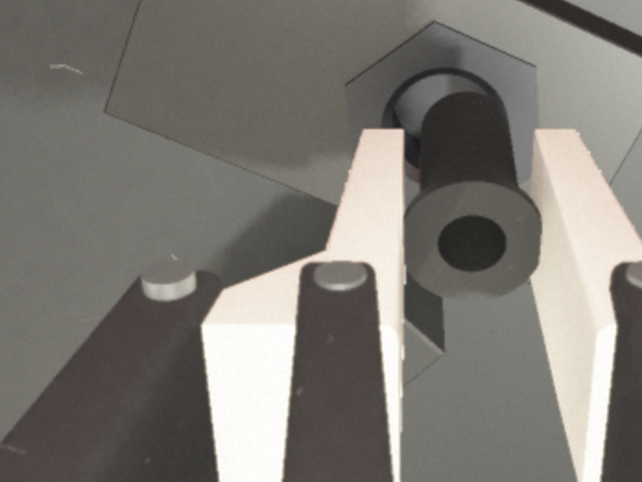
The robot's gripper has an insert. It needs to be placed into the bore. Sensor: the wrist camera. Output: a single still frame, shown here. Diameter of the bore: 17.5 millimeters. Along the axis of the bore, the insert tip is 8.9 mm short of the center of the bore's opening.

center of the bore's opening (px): x=444, y=129
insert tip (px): x=465, y=132
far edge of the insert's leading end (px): x=469, y=170
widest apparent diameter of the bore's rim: 108 px
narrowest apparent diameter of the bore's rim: 101 px
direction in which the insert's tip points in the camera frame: [0.01, -0.55, 0.84]
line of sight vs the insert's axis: 28.0 deg
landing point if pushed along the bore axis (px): x=462, y=112
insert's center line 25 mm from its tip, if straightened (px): x=474, y=200

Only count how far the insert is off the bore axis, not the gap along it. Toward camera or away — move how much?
2.5 mm away from the camera.

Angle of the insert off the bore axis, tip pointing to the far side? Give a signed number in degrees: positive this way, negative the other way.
-7.6

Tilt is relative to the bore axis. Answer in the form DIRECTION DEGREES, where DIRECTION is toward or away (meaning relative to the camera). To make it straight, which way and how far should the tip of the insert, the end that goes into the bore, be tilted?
away 7.6

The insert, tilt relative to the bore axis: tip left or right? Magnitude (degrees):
right, 1.7 deg

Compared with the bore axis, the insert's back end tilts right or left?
left

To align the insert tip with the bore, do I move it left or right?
left

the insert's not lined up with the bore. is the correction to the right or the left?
to the left
